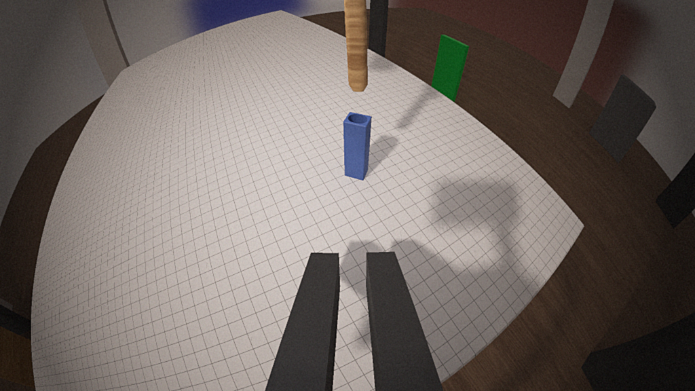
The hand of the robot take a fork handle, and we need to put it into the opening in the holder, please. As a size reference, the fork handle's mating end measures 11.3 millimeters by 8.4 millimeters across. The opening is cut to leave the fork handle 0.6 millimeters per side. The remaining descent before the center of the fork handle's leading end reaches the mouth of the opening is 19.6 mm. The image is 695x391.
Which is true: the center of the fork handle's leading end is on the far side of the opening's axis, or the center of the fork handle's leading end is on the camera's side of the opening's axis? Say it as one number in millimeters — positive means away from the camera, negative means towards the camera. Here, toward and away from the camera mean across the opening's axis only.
1.8
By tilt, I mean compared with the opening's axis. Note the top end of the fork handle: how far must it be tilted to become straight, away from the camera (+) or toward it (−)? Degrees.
-7°
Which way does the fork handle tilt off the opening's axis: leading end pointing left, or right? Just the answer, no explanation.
Right
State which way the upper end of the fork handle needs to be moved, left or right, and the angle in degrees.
Right, 3 degrees
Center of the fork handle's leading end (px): (358, 90)
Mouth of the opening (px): (357, 118)
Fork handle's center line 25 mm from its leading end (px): (357, 49)
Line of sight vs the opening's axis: 55°
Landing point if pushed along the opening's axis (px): (357, 117)
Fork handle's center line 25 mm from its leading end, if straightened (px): (359, 51)
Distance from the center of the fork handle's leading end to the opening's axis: 1.8 mm
